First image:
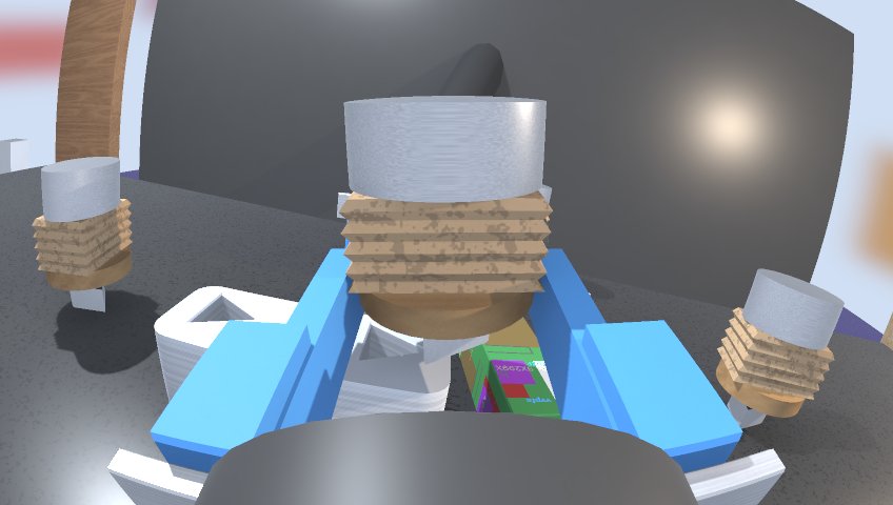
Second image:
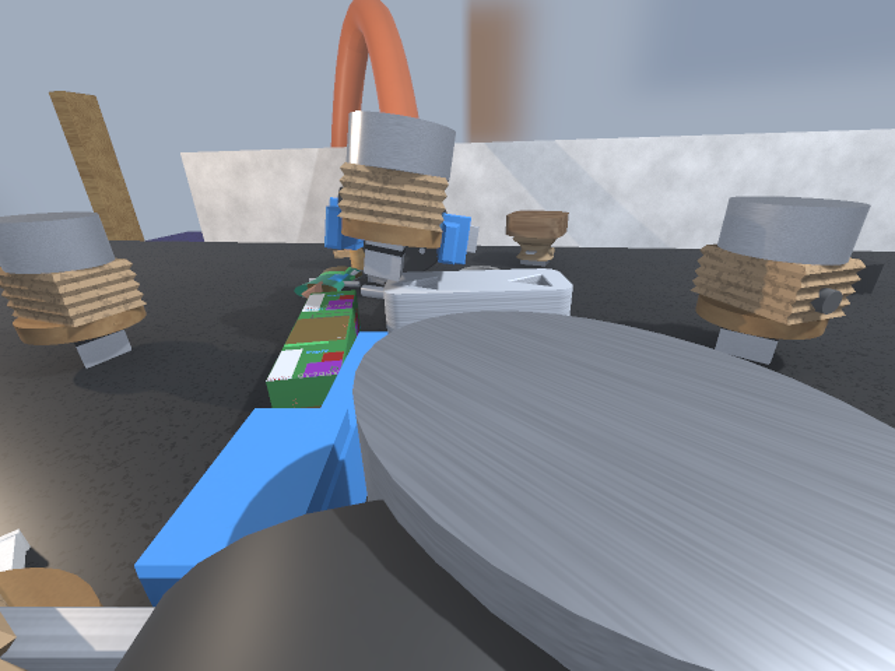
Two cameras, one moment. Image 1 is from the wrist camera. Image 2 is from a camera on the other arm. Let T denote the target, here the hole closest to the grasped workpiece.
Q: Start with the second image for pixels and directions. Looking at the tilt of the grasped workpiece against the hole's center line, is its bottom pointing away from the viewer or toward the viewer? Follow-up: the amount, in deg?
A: Toward, 6°
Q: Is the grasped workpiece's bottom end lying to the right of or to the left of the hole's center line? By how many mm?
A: Left, 22 mm
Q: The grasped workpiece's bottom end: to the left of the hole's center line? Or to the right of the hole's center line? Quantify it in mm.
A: Left, 22 mm
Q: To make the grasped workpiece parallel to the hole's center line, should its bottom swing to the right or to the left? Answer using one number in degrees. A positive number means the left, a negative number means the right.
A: -10
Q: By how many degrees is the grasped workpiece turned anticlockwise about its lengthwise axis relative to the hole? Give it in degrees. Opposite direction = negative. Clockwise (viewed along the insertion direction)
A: +1
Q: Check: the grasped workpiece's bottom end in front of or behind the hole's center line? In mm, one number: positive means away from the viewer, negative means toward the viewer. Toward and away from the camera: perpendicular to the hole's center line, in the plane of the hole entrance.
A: +3
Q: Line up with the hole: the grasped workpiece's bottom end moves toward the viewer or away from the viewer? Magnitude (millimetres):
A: Toward, 3 mm
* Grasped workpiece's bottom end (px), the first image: (446, 342)
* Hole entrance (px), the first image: (386, 343)
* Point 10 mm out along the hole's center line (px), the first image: (389, 319)
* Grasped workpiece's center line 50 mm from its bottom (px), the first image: (445, 210)
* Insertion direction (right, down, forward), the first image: [-0.16, 0.94, 0.30]
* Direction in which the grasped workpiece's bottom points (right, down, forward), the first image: [0.01, 0.91, 0.41]
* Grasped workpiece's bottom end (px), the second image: (388, 276)
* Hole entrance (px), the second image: (424, 283)
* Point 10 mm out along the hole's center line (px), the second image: (423, 267)
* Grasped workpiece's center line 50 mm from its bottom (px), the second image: (396, 189)
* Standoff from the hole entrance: 4 mm
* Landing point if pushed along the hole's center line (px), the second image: (389, 283)
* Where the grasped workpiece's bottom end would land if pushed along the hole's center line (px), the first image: (444, 353)
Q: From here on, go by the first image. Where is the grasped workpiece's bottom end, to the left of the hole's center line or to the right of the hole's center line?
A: Right
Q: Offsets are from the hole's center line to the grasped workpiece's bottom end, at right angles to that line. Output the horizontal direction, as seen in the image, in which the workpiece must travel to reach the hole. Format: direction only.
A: left
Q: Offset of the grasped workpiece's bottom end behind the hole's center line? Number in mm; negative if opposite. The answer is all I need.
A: 0
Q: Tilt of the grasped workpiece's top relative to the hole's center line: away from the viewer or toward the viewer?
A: Toward
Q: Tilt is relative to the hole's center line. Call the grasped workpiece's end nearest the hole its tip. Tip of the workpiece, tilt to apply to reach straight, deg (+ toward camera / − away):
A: 7°
